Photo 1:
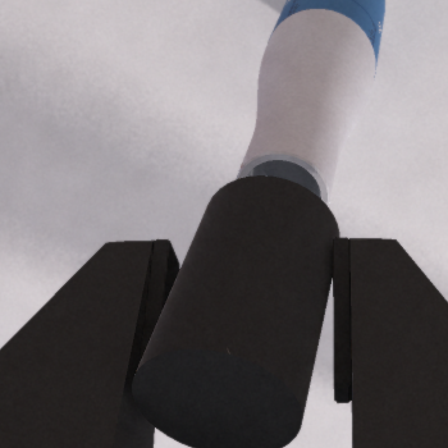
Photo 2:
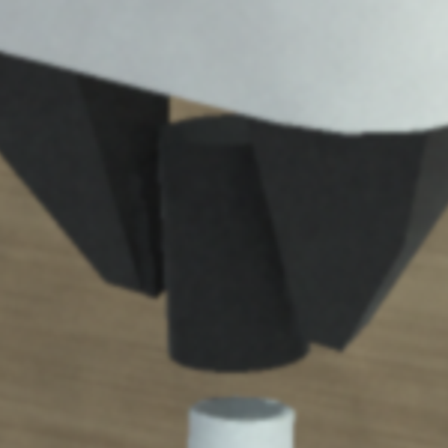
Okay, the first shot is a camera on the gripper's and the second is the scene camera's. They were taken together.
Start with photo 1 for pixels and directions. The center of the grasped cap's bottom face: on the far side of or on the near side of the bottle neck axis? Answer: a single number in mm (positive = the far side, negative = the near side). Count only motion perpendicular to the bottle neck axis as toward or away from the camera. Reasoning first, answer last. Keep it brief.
Photo 1: leading end at (272, 230), bottle neck at (282, 194)
Photo 2: leading end at (239, 353), bottle neck at (241, 409)
Let g be the gap along the axis, d the offset away from photo 1's camera, and s the offset to the right in photo 1
s ≈ 0.2 mm
In photo 1 it looks 5.3 mm out along the axis: 0.56 g + 0.83 d = 5.3
In photo 2 it looks 7.6 mm out along the axis: 0.97 g - 0.17 d - 0.19 s = 7.6
Solving: g = 8.0 mm, d = 1.0 mm
Answer: +1.0

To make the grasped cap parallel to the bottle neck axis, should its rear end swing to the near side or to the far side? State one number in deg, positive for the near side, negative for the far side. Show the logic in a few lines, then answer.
If it were straight, the grasped cap would be seen about 37° from end-on
It's seen about 42° from end-on
Its rear end leans 42 - 37 = 5° to the far side, so its leading end points to the near side
Answer: +5

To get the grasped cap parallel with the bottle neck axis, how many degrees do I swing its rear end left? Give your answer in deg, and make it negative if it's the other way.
-1
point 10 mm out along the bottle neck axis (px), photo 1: (270, 233)
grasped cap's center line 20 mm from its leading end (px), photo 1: (240, 333)
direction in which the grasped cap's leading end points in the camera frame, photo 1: [0.12, -0.68, 0.72]
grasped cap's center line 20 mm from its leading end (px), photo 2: (234, 211)
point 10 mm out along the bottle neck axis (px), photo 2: (244, 338)
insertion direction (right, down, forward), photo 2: [-0.04, 0.96, 0.26]
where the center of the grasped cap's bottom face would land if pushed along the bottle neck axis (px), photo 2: (237, 410)
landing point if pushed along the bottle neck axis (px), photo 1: (281, 199)
